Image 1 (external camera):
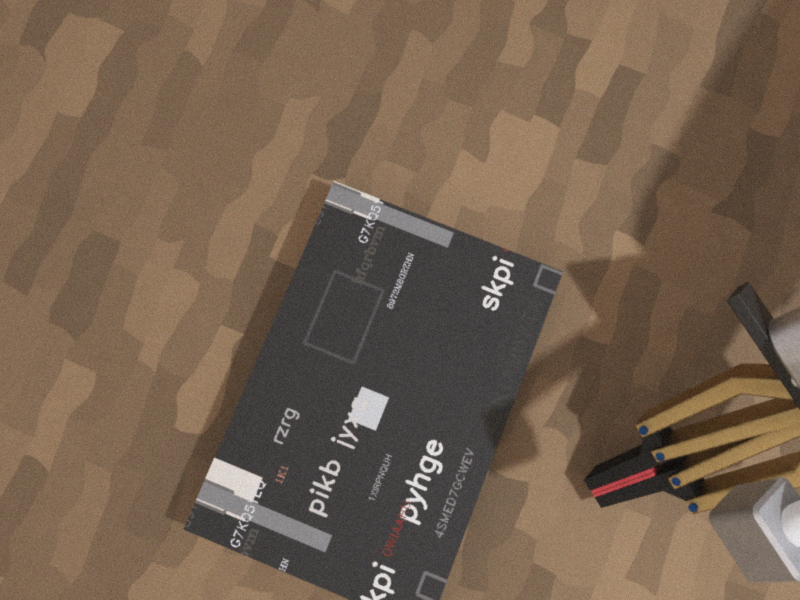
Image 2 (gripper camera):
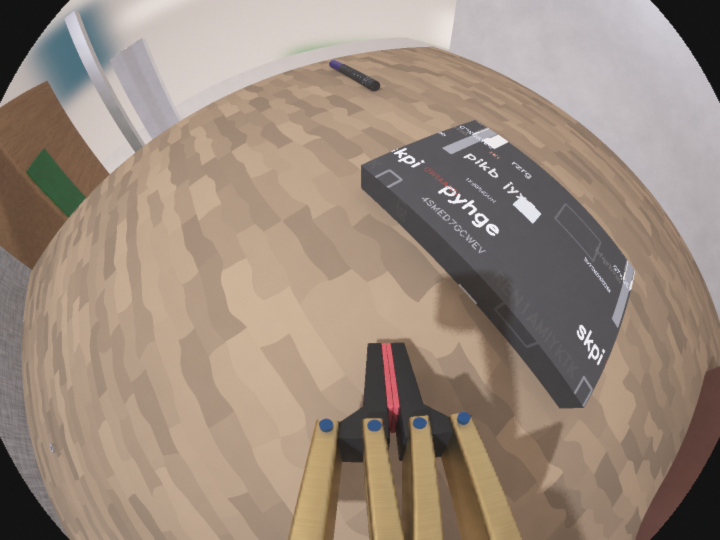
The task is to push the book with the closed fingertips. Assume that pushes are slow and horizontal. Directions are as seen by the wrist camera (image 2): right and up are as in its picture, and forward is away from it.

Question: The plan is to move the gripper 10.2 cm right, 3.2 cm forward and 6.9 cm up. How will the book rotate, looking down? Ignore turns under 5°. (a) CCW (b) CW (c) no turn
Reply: c

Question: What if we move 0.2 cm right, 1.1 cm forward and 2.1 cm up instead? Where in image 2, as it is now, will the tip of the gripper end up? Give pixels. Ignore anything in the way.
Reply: [388, 312]

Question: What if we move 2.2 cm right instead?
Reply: [427, 355]

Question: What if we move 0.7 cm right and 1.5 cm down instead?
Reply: [397, 384]

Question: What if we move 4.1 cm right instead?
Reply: [462, 352]

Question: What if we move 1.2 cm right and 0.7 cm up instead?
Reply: [409, 344]
